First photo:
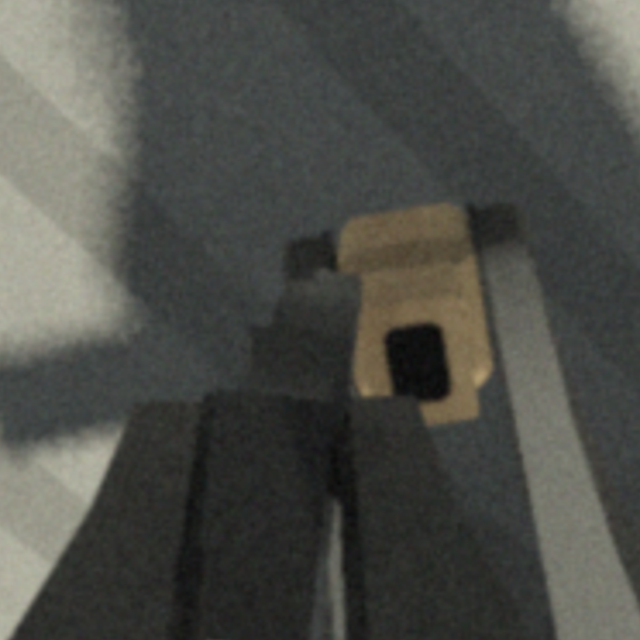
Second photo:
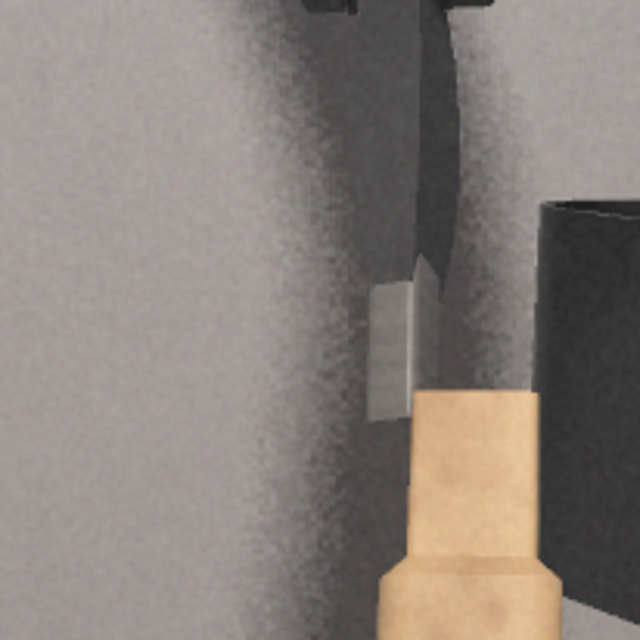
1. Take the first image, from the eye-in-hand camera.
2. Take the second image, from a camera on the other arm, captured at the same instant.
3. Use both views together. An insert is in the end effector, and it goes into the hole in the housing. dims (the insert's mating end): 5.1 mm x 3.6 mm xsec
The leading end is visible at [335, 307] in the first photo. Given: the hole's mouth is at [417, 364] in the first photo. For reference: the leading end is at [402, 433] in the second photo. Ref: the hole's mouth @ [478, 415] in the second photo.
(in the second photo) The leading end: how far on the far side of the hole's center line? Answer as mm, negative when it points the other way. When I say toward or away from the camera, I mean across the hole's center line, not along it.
5.4
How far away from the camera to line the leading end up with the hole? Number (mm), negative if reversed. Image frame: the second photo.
-5.4
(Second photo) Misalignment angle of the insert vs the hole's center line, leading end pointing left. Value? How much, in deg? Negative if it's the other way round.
-1
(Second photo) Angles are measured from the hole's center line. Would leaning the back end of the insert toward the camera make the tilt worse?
No
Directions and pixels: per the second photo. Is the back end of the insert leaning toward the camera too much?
No
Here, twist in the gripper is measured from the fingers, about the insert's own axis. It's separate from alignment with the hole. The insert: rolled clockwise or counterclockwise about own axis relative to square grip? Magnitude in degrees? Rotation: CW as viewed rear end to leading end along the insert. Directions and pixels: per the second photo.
clockwise, 8°
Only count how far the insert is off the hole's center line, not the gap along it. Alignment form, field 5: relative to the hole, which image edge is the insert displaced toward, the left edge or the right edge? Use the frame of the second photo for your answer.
Left edge
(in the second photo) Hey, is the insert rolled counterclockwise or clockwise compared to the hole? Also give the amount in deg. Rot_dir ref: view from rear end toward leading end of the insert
clockwise, 15°
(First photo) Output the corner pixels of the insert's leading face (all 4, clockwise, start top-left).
[314, 268], [364, 274], [357, 346], [307, 340]
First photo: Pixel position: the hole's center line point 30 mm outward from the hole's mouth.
[428, 519]
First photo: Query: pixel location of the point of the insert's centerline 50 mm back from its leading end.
[269, 501]
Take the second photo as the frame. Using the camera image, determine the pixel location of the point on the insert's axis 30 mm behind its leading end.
[408, 48]
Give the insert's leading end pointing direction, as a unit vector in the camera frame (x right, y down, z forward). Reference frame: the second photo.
[0.01, 0.86, -0.50]
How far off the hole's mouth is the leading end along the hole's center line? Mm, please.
0.4 mm
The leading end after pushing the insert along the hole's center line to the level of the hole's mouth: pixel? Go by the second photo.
[402, 439]
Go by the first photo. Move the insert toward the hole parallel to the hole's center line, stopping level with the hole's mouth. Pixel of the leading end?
[336, 305]
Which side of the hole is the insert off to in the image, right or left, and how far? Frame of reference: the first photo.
Left, 5.8 mm
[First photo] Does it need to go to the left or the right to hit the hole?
right
